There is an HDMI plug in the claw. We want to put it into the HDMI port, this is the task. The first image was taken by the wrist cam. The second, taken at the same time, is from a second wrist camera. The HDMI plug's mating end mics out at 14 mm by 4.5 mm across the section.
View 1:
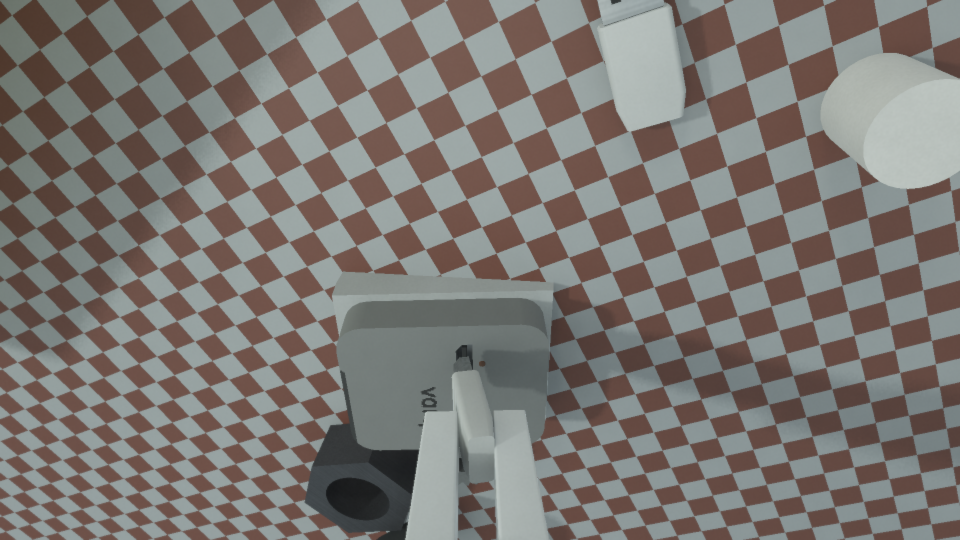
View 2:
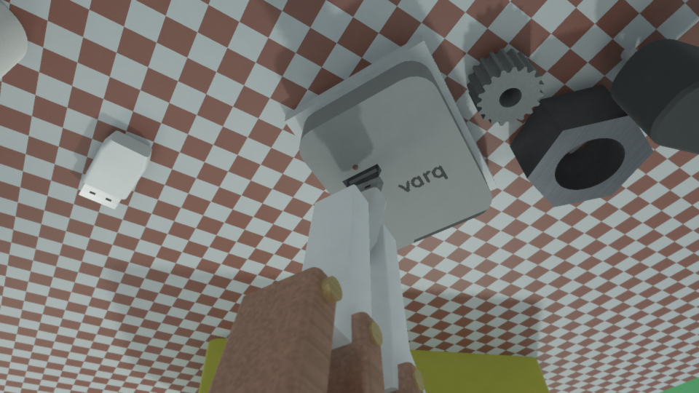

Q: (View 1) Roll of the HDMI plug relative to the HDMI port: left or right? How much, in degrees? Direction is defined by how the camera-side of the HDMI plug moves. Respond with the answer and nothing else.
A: Right, 1 degree

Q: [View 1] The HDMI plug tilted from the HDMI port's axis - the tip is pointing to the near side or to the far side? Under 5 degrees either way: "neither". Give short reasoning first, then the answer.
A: Tip at (461, 377)
30 mm back along its center line: (478, 445)
If it were straight, that would be at (460, 459)
The difference has a component of 11.9 px to the near side
At about 2.79 px/mm, that's 11.9 / 2.79 = 4.3 mm
Its rear end leans asin(4.3 / 30) = 8° that way, so its tip points to the far side
Final answer: Far side

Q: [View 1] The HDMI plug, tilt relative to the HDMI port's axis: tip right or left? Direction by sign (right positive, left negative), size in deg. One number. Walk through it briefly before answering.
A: Tip at (461, 377)
30 mm back along its center line: (478, 445)
If it were straight, that would be at (460, 459)
The difference has a component of 17.4 px right
At about 4.05 px/mm, that's 17.4 / 4.05 = 4.3 mm
Its rear end leans asin(4.3 / 30) = 8° that way, so its tip points left
Final answer: -8

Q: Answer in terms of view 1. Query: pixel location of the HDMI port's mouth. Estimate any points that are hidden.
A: (464, 363)

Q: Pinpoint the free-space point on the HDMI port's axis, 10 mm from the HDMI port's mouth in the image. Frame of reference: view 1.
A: (464, 386)

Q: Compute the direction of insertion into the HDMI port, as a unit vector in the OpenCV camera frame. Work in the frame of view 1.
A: [-0.02, -0.52, 0.85]

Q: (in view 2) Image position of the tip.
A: (365, 188)

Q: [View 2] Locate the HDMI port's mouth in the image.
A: (363, 177)

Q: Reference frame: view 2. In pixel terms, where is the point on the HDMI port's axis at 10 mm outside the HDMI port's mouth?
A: (363, 194)

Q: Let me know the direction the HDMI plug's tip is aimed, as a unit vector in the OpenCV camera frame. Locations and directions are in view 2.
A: [0.21, -0.54, 0.81]

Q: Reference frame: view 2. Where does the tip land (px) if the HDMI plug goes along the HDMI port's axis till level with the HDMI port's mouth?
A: (365, 179)

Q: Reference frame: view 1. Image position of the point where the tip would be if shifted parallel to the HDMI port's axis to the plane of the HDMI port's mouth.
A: (461, 364)

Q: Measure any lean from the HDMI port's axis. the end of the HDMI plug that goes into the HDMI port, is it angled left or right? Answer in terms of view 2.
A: right

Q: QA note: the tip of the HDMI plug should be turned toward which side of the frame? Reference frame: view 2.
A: Left
